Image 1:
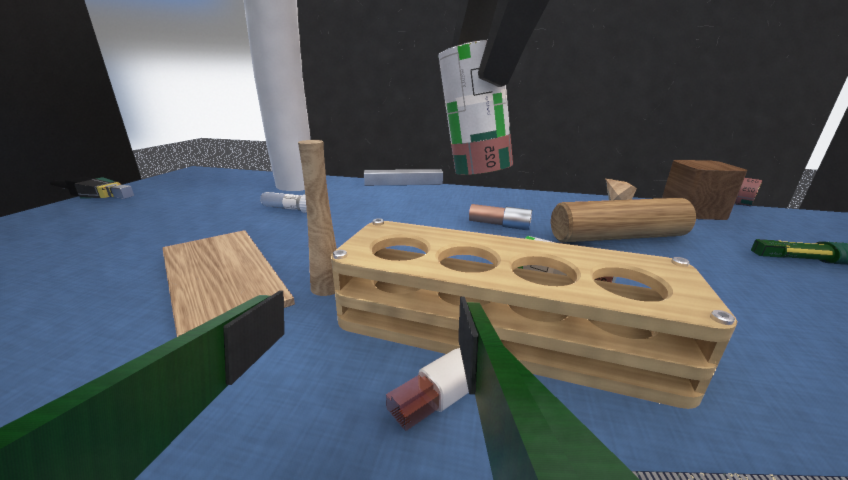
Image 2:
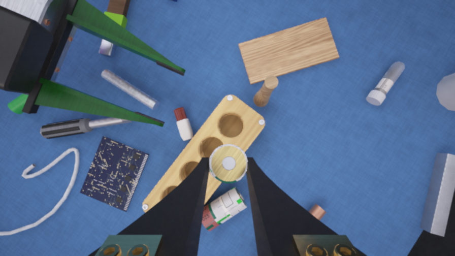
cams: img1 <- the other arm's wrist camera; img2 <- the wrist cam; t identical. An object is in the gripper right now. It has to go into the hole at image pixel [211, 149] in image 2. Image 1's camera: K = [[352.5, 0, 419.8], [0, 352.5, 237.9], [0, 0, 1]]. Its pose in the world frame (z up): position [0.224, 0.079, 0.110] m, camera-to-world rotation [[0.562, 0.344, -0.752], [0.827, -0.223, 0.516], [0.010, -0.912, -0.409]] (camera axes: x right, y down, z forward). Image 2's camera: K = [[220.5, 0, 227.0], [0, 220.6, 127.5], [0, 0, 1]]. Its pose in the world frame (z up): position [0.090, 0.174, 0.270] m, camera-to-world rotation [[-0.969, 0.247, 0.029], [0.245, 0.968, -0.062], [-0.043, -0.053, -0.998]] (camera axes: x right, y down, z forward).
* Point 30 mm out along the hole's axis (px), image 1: x=472, y=192
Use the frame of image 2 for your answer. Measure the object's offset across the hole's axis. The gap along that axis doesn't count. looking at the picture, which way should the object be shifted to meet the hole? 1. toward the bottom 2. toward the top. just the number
2
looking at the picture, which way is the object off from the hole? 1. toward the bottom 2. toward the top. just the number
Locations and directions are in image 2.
1
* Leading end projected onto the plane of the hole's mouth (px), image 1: x=477, y=241
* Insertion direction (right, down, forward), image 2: [0.04, 0.05, 1.00]
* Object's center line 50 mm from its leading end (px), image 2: x=228, y=163
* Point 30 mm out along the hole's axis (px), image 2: x=208, y=150
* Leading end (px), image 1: x=483, y=168
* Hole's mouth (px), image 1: x=467, y=256
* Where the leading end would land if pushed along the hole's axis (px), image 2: x=224, y=161
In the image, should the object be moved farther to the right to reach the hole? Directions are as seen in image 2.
No
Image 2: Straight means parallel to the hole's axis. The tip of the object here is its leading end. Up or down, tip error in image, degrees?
Down 8.0°
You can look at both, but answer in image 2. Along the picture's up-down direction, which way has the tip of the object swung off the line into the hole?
Downward
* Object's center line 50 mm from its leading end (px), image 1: x=469, y=47
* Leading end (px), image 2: x=222, y=165
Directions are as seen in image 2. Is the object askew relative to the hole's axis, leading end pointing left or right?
Left
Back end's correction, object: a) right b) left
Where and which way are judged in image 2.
b
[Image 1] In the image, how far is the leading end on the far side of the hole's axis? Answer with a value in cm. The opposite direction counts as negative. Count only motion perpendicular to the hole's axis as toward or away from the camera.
1.78
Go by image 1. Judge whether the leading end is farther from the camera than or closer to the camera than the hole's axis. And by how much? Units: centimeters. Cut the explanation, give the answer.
Farther, 1.78 cm
